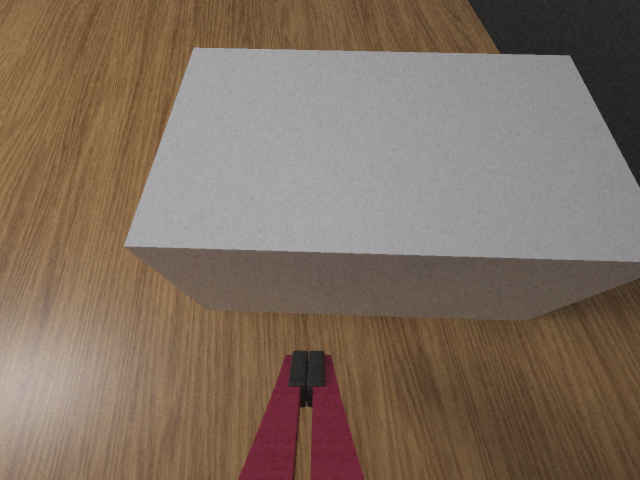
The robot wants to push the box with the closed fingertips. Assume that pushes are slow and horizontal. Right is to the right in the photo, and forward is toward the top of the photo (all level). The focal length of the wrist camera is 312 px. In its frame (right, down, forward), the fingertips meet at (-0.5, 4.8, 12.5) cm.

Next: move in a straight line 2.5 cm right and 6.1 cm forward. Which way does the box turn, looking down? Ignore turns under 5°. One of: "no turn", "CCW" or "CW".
no turn

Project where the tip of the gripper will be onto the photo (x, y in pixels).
(361, 226)

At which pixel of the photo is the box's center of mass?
(371, 194)
